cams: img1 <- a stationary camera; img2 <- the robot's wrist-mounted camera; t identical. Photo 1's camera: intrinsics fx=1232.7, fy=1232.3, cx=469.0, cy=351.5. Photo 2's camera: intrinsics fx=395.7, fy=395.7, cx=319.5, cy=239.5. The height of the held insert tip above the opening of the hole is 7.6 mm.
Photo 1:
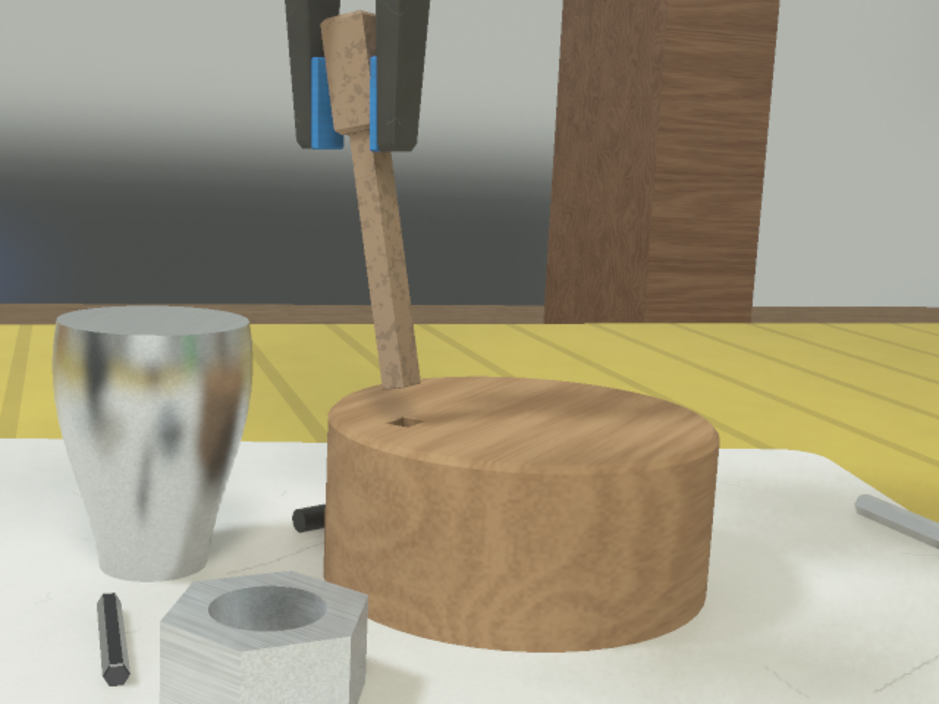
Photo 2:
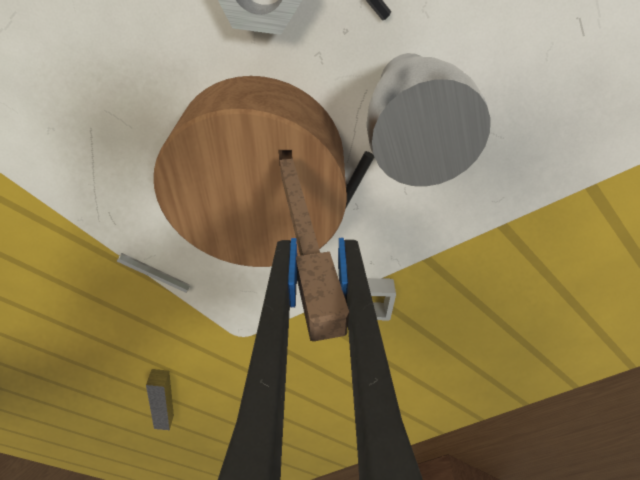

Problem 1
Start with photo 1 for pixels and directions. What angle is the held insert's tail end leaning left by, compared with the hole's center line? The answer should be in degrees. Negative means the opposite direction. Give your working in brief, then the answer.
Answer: Leading end at (401, 386)
50 mm back along its center line: (371, 152)
If it were straight, that would be at (411, 149)
The difference has a component of 40.4 px left
At about 4.8 px/mm, that's 40.4 / 4.8 = 8.4 mm
Its tail end leans asin(8.4 / 50) = 10° that way, so its leading end points right
=> 10

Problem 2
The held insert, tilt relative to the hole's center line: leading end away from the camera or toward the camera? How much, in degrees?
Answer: toward, 8°
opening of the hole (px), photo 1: (405, 421)
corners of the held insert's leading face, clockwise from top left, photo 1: (382, 389), (400, 385), (421, 383), (403, 388)
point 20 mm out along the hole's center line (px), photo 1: (409, 329)
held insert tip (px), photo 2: (286, 166)
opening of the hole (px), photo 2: (285, 158)
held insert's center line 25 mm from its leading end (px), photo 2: (296, 204)
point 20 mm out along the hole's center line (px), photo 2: (281, 185)
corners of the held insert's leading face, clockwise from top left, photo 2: (279, 159), (292, 158), (293, 173), (280, 175)
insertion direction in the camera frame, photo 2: [0.01, -0.66, 0.75]
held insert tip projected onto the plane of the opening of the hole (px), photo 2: (288, 157)
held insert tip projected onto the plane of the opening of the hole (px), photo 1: (400, 421)

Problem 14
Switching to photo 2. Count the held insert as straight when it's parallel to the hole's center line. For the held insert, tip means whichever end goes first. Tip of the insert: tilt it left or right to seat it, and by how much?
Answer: Right by 12°

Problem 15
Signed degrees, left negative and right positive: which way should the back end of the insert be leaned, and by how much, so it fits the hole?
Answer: -12°
